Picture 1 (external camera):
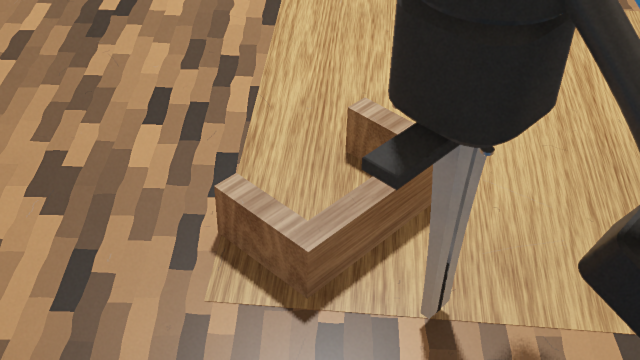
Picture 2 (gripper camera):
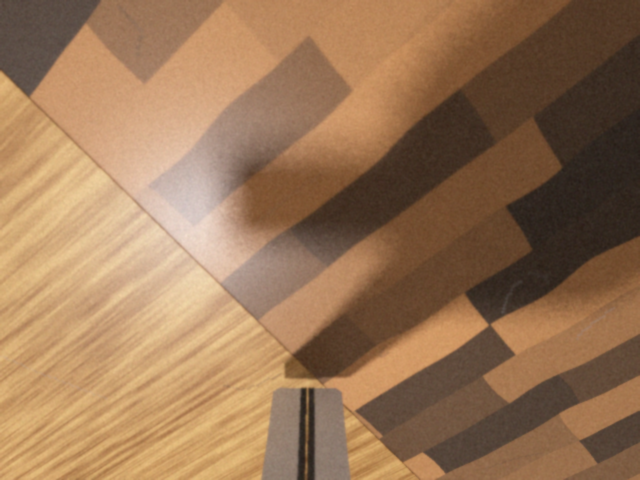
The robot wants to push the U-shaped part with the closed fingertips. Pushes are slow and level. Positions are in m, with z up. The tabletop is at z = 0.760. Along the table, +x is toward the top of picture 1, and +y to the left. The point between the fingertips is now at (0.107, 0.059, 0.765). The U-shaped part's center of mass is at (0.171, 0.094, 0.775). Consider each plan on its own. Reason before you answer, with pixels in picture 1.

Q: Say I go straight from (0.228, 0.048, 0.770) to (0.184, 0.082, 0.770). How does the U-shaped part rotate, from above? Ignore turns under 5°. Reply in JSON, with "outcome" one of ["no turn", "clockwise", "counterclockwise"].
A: Center of mass: (352, 197)
Path: (432, 138) to (374, 188)
Looking along the push, its line passes 0.001 m left of the center of mass.
That leaves almost no lever to turn it.
Answer: {"outcome": "no turn"}

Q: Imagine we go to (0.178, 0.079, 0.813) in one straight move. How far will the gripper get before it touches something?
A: Path of the gripper's tip: (434, 308) to (389, 127)
Height above the table: 0.005 m to 0.053 m
Nothing is in the way.
Answer: All the way

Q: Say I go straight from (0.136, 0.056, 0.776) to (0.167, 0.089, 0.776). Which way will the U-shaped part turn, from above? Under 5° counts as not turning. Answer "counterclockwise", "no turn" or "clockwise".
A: Center of mass: (352, 197)
Path: (436, 245) to (363, 200)
Looking along the push, its line passes 0.001 m right of the center of mass.
That leaves almost no lever to turn it.
Answer: no turn

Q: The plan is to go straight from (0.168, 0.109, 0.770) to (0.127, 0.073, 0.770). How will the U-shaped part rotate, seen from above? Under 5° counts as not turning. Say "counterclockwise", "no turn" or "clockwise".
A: Center of mass: (352, 197)
Path: (322, 207) to (402, 267)
Looking along the push, its line passes 0.013 m right of the center of mass.
Pushing on the right turns it counterclockwise.
Answer: counterclockwise

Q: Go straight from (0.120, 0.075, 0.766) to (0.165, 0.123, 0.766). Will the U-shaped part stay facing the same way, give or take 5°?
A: Center of mass: (352, 197)
Path: (397, 285) to (295, 216)
Looking along the push, its line passes 0.023 m left of the center of mass.
Pushing on the left turns it clockwise.
Answer: No

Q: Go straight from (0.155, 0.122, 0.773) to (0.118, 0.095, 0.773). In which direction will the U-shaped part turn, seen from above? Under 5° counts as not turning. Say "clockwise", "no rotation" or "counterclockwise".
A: Center of mass: (352, 197)
Path: (295, 220) to (355, 276)
Looking along the push, its line passes 0.032 m right of the center of mass.
Pushing on the right turns it counterclockwise.
Answer: counterclockwise

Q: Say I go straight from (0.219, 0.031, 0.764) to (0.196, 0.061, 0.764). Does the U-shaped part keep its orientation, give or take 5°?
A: Center of mass: (352, 197)
Path: (462, 157) to (412, 182)
Looking along the push, its line passes 0.001 m right of the center of mass.
That leaves almost no lever to turn it.
Answer: Yes.

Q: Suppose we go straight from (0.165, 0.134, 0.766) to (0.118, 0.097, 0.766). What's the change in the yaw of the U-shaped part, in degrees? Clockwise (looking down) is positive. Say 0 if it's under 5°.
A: Center of mass: (352, 197)
Path: (273, 216) to (349, 288)
Looking along the push, its line passes 0.035 m right of the center of mass.
Pushing on the right turns it counterclockwise.
Answer: -23
